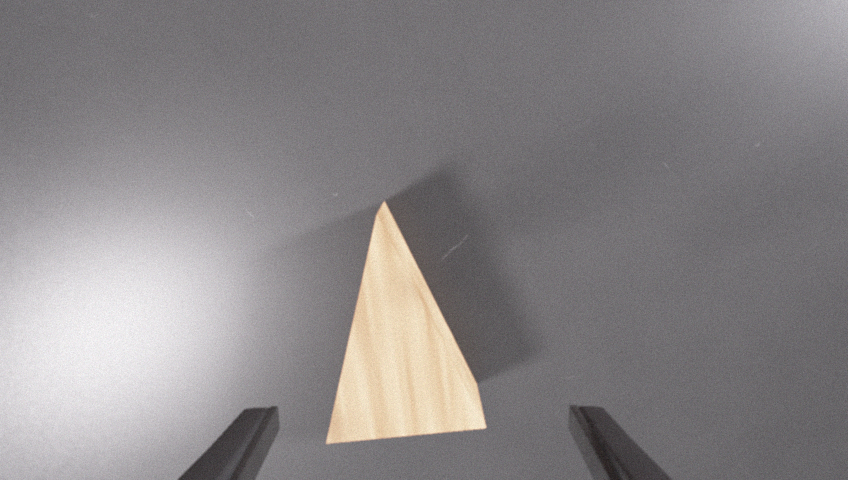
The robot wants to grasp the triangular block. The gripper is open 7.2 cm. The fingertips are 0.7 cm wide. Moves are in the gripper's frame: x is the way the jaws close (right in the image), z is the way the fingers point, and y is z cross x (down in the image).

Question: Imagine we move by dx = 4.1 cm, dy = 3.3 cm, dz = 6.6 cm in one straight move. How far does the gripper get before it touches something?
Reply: About 5.2 cm

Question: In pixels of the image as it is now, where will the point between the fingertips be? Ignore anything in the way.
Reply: (525, 395)

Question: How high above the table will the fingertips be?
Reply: 0.4 cm
